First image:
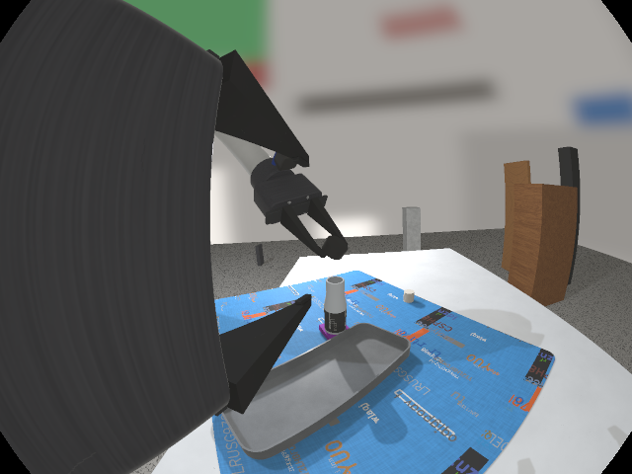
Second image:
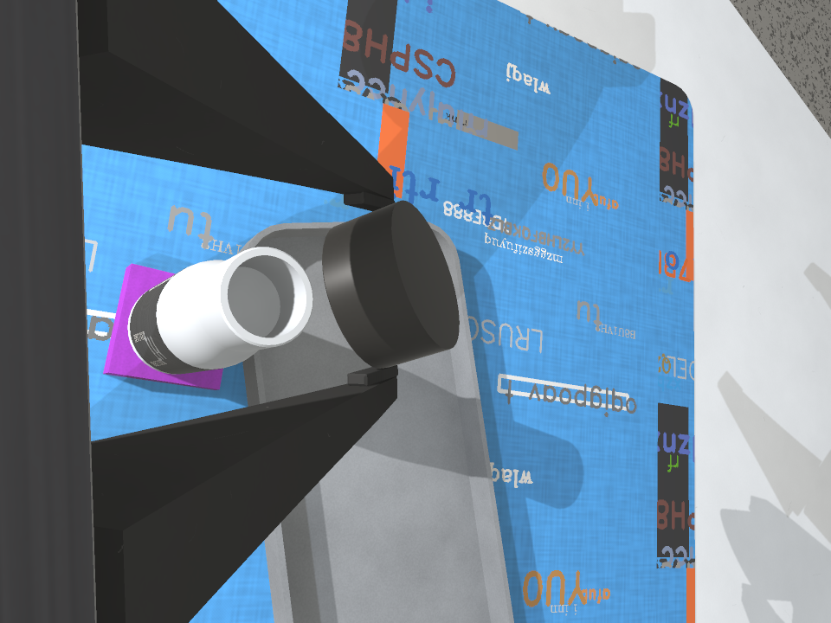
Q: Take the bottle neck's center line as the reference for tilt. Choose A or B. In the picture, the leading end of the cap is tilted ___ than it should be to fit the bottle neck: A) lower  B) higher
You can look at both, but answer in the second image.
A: A
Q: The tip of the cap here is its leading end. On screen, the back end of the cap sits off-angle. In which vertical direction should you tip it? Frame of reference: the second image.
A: Down
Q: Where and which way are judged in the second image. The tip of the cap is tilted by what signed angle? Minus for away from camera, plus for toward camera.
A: +35°
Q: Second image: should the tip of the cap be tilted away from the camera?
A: yes
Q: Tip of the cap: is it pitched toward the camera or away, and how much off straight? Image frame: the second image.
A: Toward, 35°
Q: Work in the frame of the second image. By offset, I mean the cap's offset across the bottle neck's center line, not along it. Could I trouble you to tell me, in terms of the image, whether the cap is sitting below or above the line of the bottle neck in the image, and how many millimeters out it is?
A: Below, 6.7 mm
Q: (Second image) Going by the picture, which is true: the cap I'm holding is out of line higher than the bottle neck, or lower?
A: lower
